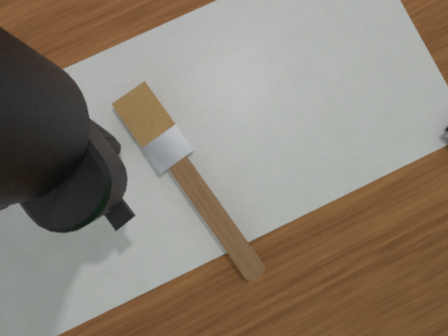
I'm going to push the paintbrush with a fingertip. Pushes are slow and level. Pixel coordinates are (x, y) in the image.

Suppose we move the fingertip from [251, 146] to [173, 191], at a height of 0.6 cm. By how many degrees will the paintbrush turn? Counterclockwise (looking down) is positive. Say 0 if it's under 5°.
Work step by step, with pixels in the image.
In the image, it goes mostly left.
The center of mass is at [182, 169].
The push's line passes below the center of mass.
Pushing left, below the center of mass, turns it clockwise.
Answer: -21
